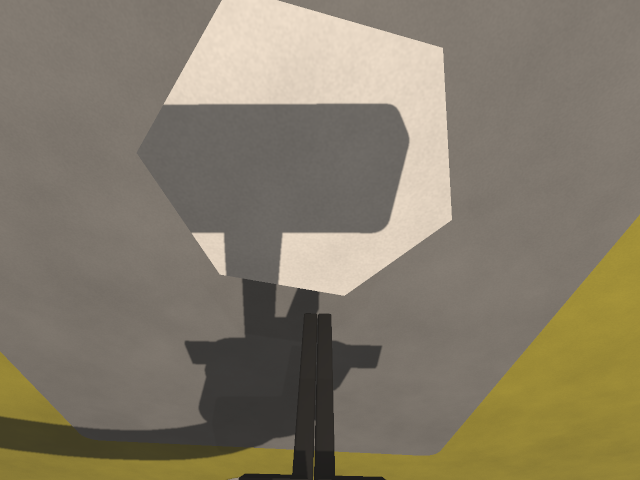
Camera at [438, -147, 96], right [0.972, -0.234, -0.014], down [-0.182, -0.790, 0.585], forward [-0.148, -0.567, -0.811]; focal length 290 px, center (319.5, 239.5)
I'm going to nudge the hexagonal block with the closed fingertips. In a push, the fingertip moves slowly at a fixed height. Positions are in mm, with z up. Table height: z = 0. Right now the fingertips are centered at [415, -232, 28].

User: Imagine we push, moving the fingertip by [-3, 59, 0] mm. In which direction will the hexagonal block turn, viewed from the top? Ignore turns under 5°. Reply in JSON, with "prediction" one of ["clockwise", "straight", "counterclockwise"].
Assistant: {"prediction": "clockwise"}

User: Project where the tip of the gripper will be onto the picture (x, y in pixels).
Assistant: [249, 186]
